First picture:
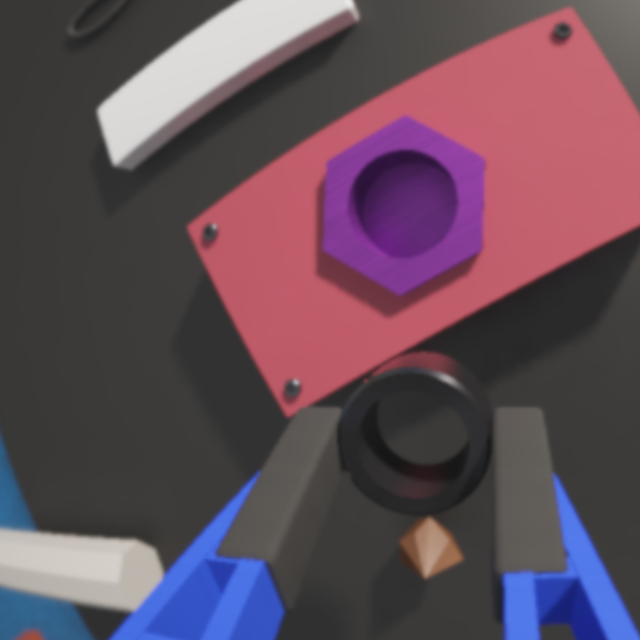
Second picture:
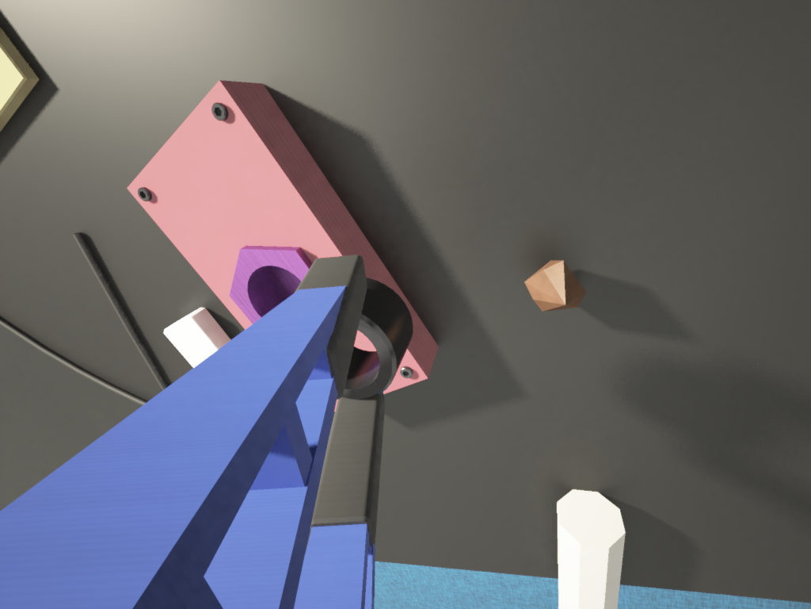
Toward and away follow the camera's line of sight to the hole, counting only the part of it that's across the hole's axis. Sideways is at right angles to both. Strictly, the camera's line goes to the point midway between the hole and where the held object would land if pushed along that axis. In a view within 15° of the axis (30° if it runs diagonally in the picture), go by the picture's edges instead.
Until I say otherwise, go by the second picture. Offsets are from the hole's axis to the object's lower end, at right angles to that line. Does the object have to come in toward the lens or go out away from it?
out
